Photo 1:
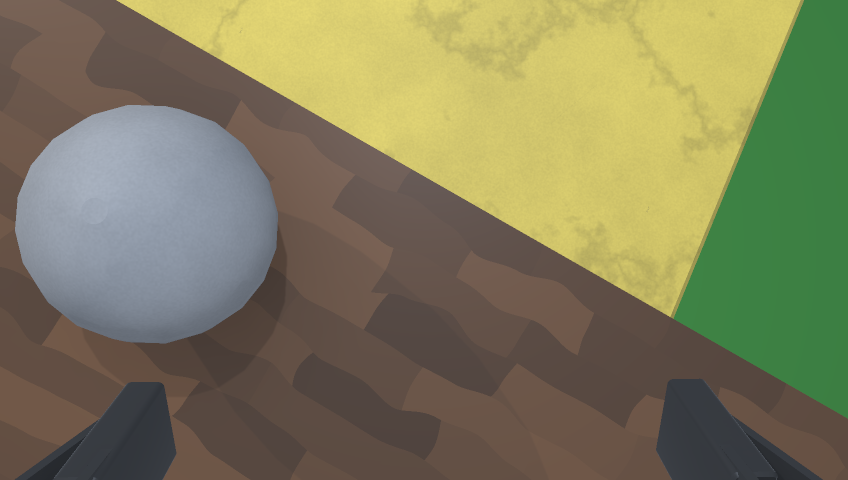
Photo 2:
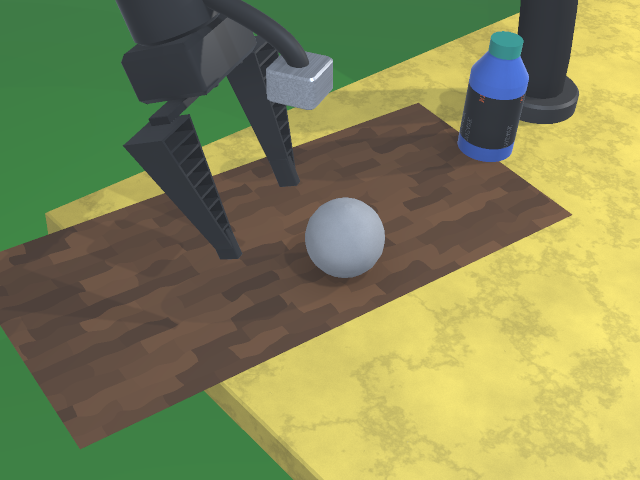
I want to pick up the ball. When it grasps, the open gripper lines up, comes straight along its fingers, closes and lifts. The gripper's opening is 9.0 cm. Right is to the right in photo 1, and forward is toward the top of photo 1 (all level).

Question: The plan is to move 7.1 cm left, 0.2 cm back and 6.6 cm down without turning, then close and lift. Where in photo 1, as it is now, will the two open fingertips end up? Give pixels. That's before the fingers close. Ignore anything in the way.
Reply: [19, 375] and [328, 373]

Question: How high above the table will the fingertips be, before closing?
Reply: 2.2 cm

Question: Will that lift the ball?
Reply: No.
